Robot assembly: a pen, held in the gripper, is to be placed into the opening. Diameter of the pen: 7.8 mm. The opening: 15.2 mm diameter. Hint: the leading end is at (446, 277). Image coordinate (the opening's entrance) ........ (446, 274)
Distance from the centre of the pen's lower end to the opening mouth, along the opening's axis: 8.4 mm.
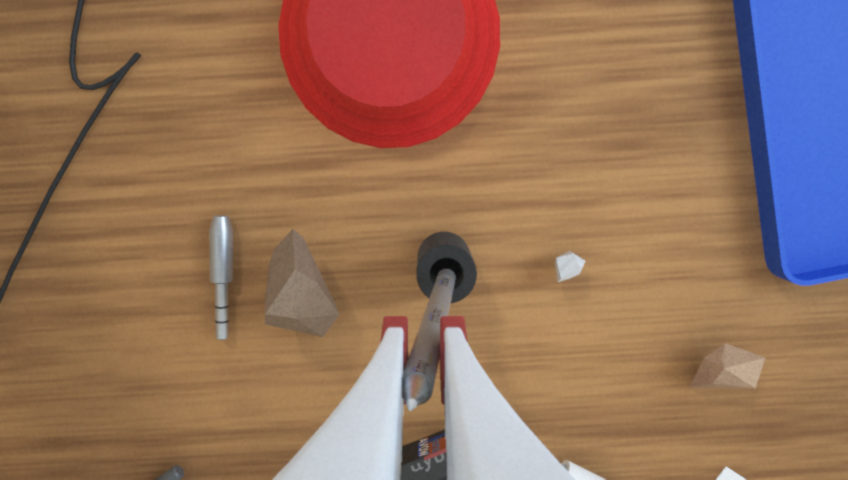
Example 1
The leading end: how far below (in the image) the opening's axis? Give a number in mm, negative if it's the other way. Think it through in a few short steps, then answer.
Leading end at (446, 277), opening at (446, 274)
Gap along the axis ≈ 8.4 mm
Pushed straight in, it lands at (445, 273)
Its miss has a component of 1.5 px toward the top of the picture
Scale that way ≈ 2.23 px/mm
Offset = 1.5 / 2.23 = 0.7 mm
Answer: -0.7
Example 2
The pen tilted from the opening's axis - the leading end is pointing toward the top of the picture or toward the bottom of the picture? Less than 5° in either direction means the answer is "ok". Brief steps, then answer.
Leading end at (446, 277)
50 mm back along its center line: (438, 305)
If it were straight, that would be at (451, 308)
The difference has a component of 3.2 px toward the top of the picture
At about 2.79 px/mm, that's 3.2 / 2.79 = 1.1 mm
Its rear end leans asin(1.1 / 50) = 1° that way, so its leading end points toward the bottom of the picture
Answer: ok
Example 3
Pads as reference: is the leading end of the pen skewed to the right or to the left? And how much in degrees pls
5° right
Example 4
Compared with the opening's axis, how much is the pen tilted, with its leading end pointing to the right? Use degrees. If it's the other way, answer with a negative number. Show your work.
Leading end at (446, 277)
50 mm back along its center line: (438, 305)
If it were straight, that would be at (451, 308)
The difference has a component of 12.6 px to the left
At about 2.87 px/mm, that's 12.6 / 2.87 = 4.4 mm
Its rear end leans asin(4.4 / 50) = 5° that way, so its leading end points to the right
Answer: 5
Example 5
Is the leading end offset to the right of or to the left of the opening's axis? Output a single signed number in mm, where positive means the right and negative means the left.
-0.4
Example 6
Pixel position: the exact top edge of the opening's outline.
(446, 257)
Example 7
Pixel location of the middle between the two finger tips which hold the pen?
(424, 341)
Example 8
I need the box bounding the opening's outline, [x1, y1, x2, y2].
[429, 257, 463, 291]
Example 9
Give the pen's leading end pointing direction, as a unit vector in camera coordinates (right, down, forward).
[0.09, -0.14, 0.99]
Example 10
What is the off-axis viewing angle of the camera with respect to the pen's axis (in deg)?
12
